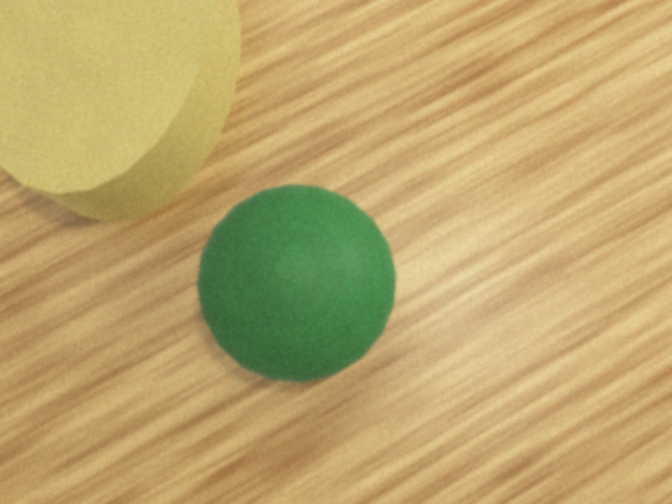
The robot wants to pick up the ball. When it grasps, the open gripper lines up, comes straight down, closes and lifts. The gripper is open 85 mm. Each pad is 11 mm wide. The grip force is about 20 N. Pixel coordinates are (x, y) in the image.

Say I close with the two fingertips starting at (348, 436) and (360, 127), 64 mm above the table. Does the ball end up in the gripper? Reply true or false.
false
